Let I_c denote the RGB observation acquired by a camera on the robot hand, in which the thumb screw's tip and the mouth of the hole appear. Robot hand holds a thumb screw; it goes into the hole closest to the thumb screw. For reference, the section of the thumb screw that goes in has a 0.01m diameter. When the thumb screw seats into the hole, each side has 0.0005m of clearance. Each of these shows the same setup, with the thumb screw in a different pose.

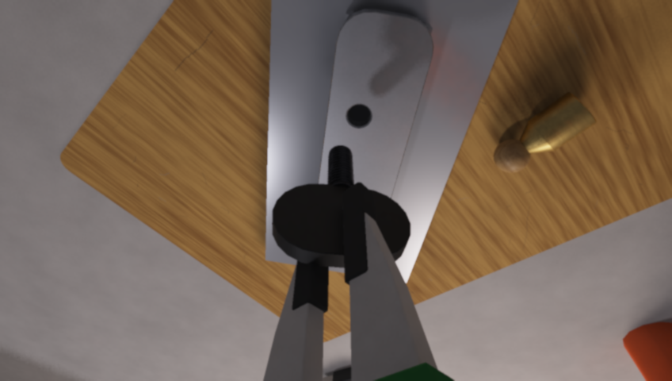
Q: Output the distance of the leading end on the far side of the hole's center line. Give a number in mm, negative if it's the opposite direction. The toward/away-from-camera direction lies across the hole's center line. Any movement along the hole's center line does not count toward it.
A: 5.4
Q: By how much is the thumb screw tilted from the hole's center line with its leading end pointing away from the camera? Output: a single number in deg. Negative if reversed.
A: -4
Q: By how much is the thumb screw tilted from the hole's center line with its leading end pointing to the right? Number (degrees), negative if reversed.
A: -5
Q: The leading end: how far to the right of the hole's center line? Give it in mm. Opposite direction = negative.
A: -6.0
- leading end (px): (340, 154)

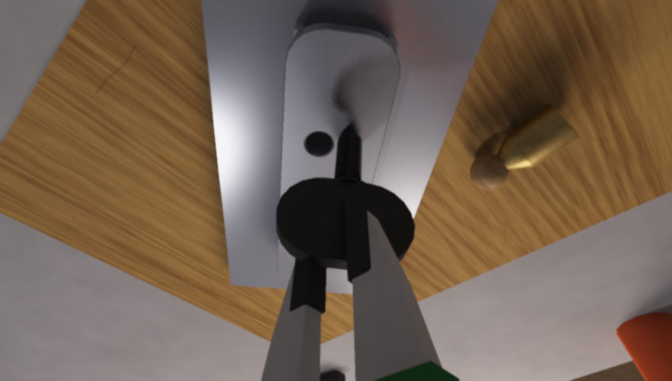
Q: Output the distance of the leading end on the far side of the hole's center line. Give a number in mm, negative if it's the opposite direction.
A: -2.2
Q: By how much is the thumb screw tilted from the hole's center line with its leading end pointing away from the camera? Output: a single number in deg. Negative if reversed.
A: -9
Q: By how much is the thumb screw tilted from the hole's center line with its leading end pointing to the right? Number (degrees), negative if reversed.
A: 4
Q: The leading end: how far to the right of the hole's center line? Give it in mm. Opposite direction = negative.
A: 12.3
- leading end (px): (349, 141)

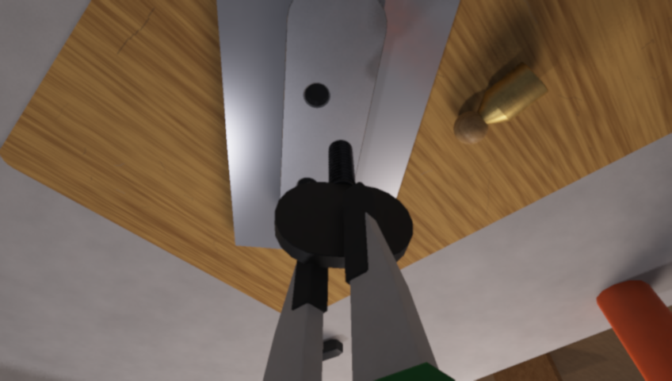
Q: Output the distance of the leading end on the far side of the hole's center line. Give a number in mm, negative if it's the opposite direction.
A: 8.9
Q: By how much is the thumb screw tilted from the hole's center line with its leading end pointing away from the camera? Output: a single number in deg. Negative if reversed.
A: -4
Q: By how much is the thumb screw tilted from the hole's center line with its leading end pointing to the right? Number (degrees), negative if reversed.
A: -1
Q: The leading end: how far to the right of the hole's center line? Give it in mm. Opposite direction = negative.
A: 10.5
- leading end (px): (340, 149)

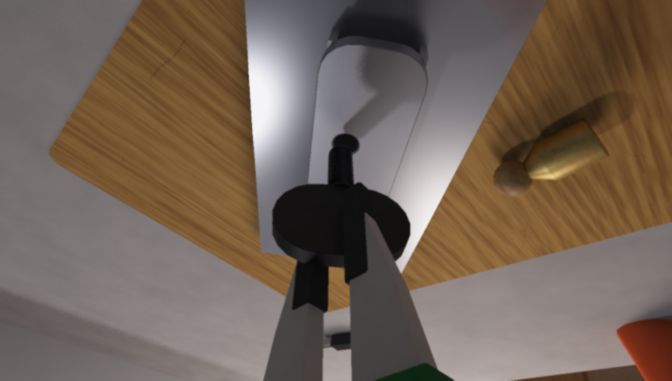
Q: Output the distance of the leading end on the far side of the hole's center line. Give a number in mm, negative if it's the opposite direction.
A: -1.4
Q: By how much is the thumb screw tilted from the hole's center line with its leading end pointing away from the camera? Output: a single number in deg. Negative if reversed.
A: 8
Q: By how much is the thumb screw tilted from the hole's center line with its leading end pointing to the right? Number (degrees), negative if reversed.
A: -7
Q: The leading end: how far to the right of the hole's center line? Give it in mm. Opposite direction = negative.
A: -1.4
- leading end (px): (340, 154)

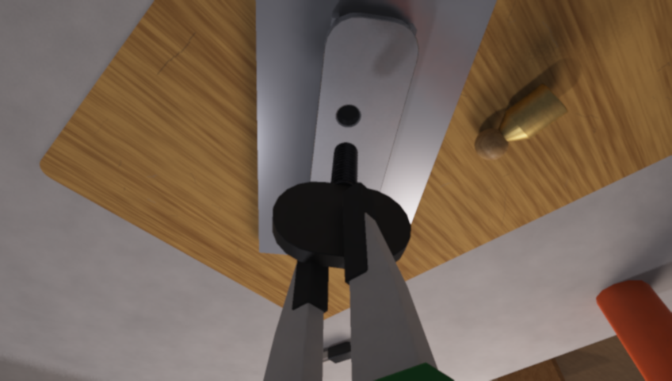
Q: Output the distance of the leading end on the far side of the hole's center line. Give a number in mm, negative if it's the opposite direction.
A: -1.1
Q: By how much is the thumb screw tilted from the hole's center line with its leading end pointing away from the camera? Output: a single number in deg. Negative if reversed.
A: -2
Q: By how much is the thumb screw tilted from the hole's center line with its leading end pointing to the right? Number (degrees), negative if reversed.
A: 3
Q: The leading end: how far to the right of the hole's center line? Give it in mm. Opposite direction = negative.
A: -1.8
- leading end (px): (345, 151)

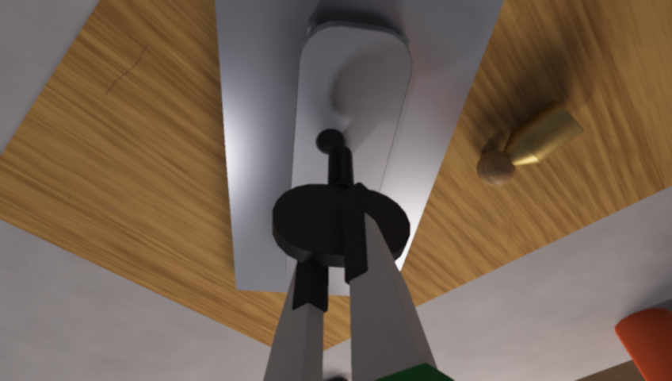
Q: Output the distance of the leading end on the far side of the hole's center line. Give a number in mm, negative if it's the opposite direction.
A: 5.0
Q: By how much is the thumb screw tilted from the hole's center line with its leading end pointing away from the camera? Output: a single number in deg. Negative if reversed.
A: -1
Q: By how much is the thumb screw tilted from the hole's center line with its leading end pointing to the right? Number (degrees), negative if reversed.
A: 2
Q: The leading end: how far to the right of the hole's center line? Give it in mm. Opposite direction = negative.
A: 3.6
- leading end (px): (340, 154)

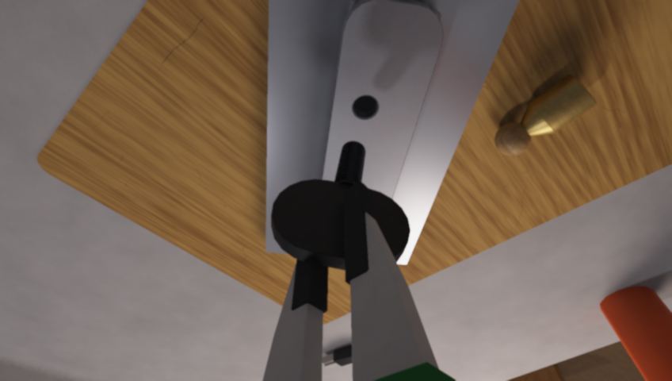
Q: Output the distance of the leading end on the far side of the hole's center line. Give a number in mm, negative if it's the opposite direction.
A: 4.8
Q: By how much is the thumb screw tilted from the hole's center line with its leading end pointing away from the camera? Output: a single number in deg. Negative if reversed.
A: -2
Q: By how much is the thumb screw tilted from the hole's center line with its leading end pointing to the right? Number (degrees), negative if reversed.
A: 9
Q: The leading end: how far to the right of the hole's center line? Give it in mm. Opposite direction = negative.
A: -6.8
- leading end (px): (353, 150)

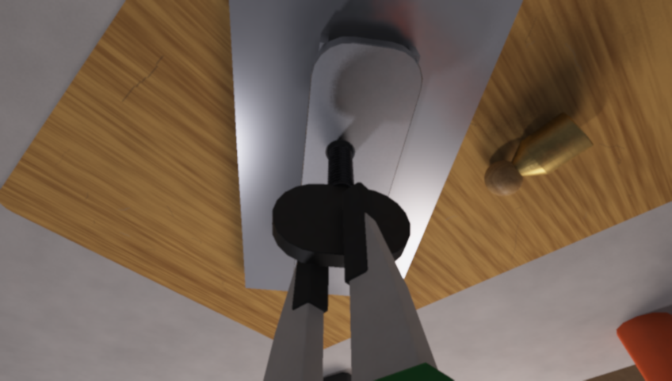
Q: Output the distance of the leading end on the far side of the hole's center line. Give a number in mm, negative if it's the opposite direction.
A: 0.0
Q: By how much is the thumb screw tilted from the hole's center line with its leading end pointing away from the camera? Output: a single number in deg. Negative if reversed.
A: 0
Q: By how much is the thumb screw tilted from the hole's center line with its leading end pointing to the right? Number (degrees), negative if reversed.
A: 0
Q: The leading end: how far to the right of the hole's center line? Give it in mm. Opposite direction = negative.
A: 0.0
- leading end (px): (340, 154)
